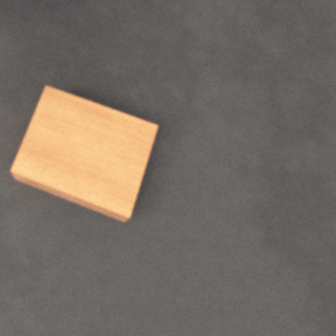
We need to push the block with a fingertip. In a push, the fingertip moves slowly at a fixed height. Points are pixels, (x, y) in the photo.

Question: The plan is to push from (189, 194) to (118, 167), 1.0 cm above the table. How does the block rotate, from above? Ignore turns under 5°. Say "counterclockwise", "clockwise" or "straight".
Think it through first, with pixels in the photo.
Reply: In the photo, it goes mostly left.
The center of mass is at (84, 153).
The push's line passes through the center of mass.
Pushing left, through the center of mass, slides it with almost no turn.
Answer: straight
